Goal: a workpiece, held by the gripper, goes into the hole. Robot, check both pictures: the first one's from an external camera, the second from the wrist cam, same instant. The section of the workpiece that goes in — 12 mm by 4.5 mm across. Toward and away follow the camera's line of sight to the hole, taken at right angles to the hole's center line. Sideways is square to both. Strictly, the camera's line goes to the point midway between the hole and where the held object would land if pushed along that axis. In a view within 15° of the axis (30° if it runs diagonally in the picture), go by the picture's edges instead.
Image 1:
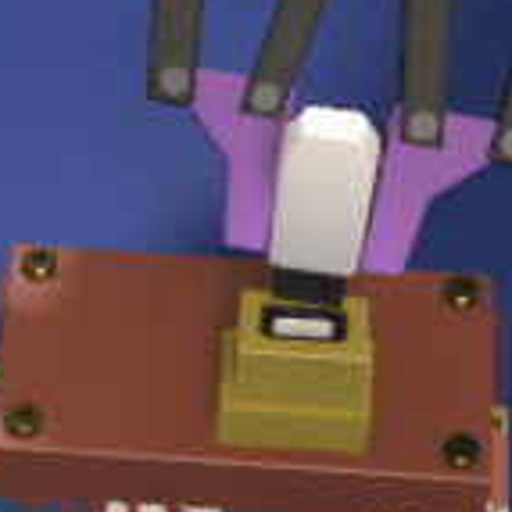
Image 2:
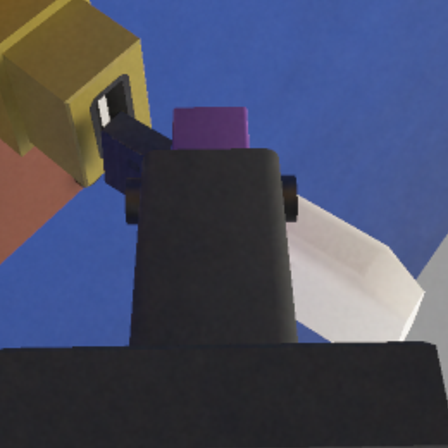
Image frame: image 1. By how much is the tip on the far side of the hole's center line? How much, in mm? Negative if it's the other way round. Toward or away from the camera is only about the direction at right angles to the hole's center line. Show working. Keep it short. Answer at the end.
Image 1: tip at (307, 293), hole at (303, 323)
Image 2: tip at (111, 146), hole at (113, 117)
Let g be the gap along the axis, d the offset away from image 1's camera, and s the offset to the right in image 1
s ≈ 0.0 mm
In image 1 it looks 5.2 mm out along the axis: 0.67 g + 0.75 d = 5.2
In image 2 it looks 2.3 mm out along the axis: 0.88 g - 0.22 d - 0.42 s = 2.3
Solving: g = 3.6 mm, d = 3.8 mm
Answer: 3.8

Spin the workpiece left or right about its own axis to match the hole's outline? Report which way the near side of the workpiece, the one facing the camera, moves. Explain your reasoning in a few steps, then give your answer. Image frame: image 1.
Across its tip, its midline runs from (272, 288) to (343, 298)
Matched to the hole, that would run from (272, 291) to (343, 295)
So it's rolled about 6° left
Answer: Right

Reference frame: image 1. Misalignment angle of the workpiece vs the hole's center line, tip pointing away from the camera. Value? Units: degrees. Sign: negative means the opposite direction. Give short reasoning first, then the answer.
Tip at (307, 293)
30 mm back along its center line: (324, 185)
If it were straight, that would be at (326, 168)
The difference has a component of 16.0 px toward the camera
At about 4.5 px/mm, that's 16.0 / 4.5 = 3.6 mm
Its back end leans asin(3.6 / 30) = 7° that way, so its tip points away from the camera
Answer: 7

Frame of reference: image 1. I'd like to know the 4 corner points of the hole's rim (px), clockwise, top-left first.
(266, 309), (342, 314), (341, 338), (265, 333)

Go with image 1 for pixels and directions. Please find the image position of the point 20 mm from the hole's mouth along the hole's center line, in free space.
(315, 242)

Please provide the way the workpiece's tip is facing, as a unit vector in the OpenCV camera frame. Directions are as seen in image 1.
[0.05, 0.47, 0.88]

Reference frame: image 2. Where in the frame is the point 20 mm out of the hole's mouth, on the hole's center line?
(219, 197)

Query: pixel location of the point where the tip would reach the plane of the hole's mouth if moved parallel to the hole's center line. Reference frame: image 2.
(94, 133)

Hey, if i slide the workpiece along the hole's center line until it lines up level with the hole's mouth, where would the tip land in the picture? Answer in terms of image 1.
(305, 307)
